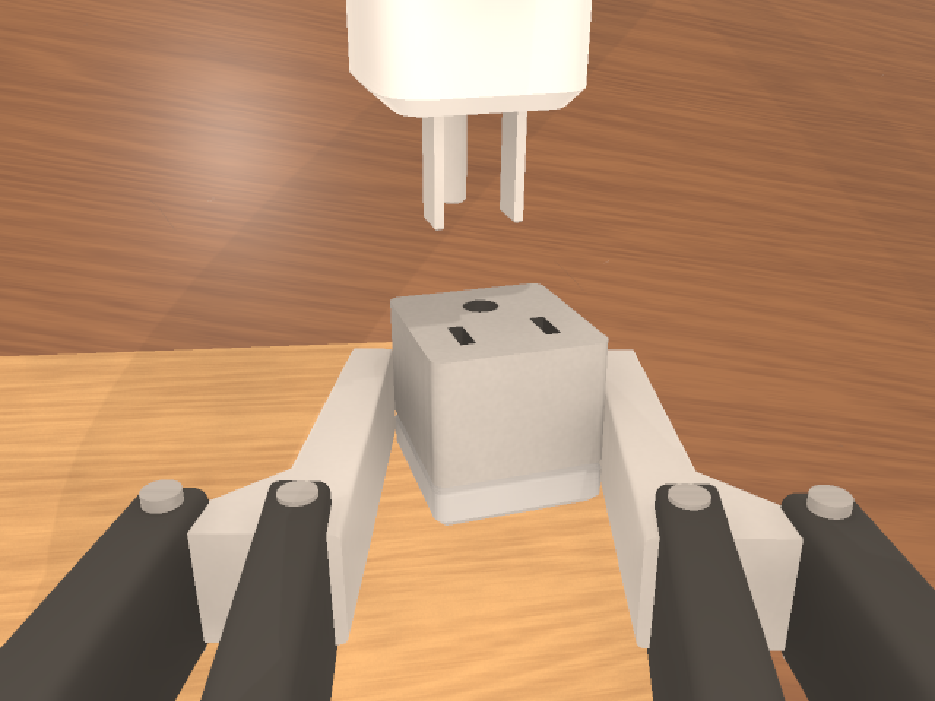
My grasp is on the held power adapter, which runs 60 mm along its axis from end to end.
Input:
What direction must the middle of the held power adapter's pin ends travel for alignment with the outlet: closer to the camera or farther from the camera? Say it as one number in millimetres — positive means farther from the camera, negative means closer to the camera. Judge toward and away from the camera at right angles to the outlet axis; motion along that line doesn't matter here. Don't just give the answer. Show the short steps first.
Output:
Leading end at (462, 211), outlet at (492, 318)
Gap along the axis ≈ 12.5 mm
Pushed straight in, it lands at (463, 285)
Its miss has a component of 33.3 px farther from the camera
Scale that way ≈ 2.08 px/mm
Offset = 33.3 / 2.08 = 16.0 mm
Final answer: -16.0

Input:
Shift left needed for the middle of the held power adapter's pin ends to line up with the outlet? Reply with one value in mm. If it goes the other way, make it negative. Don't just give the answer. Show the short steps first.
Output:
Leading end at (462, 211), outlet at (492, 318)
Gap along the axis ≈ 12.5 mm
Pushed straight in, it lands at (463, 285)
Its miss has a component of 28.5 px left
Scale that way ≈ 6.34 px/mm
Offset = 28.5 / 6.34 = 4.5 mm
Final answer: -4.5

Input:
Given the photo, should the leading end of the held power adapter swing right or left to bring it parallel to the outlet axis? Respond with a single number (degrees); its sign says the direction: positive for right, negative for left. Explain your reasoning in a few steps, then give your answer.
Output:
Leading end at (462, 211)
30 mm back along its center line: (464, 11)
If it were straight, that would be at (460, 10)
The difference has a component of 4.0 px right
At about 6.83 px/mm, that's 4.0 / 6.83 = 0.6 mm
Its back end leans asin(0.6 / 30) = 1° that way, so its leading end points left
Final answer: 1

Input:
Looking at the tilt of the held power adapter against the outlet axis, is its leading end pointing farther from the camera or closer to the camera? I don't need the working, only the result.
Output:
Farther

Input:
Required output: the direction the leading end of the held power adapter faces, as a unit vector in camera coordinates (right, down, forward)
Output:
[-0.01, 0.89, 0.45]

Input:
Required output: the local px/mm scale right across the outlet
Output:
6.7

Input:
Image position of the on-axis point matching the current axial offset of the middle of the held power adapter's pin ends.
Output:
(492, 236)
